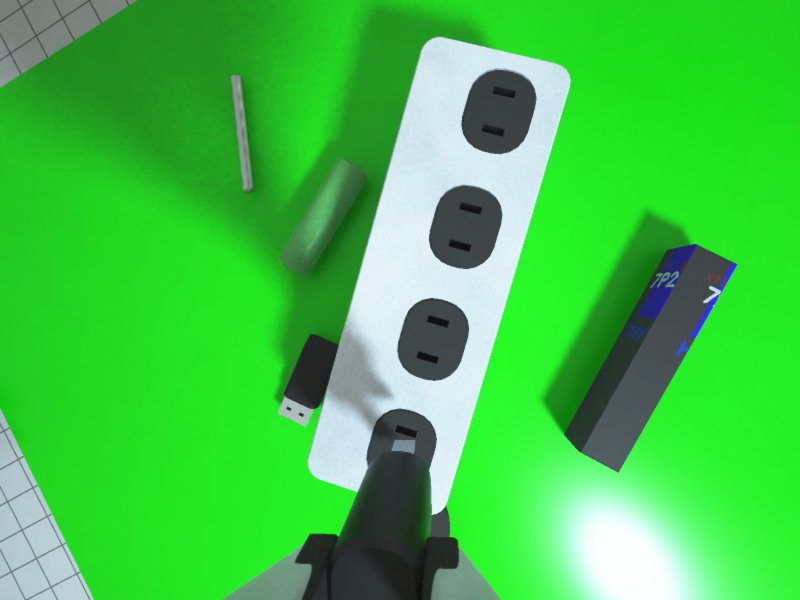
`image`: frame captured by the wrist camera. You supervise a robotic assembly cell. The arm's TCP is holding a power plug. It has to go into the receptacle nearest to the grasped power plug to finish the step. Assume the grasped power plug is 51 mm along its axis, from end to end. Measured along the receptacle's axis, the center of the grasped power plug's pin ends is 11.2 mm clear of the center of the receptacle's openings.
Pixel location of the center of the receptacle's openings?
[401, 449]

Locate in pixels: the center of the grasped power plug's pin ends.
[405, 461]

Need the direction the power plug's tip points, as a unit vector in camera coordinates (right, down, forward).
[0.09, -0.06, 0.99]

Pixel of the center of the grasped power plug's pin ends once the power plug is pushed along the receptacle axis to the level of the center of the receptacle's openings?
[409, 447]

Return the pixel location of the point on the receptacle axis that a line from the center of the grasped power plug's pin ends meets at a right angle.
[397, 464]

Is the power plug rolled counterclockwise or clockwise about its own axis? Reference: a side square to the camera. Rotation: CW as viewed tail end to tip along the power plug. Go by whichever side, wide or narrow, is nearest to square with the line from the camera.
counterclockwise

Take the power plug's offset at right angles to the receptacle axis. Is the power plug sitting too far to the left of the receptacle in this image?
No

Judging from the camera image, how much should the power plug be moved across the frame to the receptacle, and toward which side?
2.4 mm toward the left

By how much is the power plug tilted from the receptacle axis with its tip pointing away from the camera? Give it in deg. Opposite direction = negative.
-3

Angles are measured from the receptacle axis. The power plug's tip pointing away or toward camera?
toward

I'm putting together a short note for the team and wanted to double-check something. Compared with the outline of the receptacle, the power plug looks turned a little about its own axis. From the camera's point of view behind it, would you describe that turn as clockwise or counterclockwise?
Counterclockwise

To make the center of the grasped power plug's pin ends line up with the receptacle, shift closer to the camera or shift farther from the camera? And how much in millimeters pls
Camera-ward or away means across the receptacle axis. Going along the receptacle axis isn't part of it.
1.4 mm farther

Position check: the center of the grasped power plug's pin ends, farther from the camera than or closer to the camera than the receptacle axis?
closer

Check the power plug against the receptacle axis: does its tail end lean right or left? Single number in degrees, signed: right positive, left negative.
0

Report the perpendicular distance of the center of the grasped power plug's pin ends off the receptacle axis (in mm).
2.8
